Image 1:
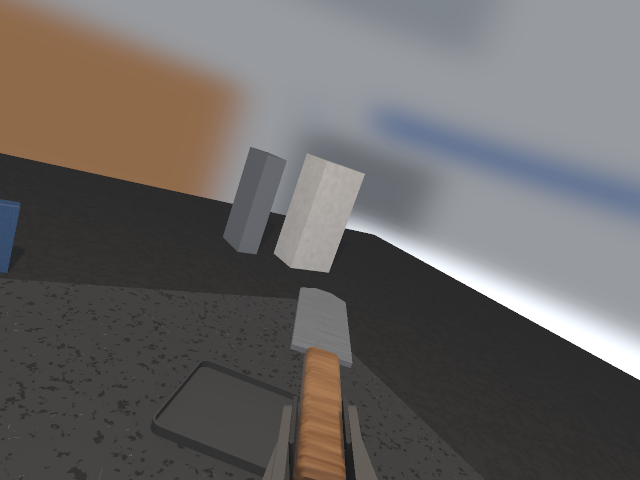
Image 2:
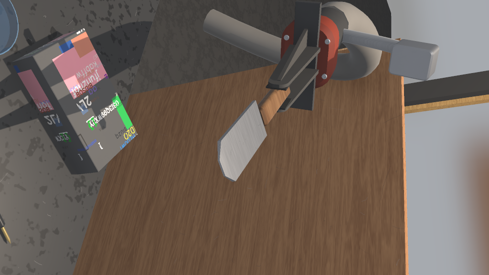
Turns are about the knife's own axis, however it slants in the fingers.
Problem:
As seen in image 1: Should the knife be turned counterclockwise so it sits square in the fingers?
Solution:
Yes

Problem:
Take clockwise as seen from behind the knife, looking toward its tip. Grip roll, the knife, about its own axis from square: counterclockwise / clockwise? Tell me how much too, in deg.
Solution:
Clockwise, 19°

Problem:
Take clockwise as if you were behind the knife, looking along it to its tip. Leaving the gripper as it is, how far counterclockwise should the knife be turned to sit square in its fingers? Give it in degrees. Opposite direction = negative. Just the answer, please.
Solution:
19

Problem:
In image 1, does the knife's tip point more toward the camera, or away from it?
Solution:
Away
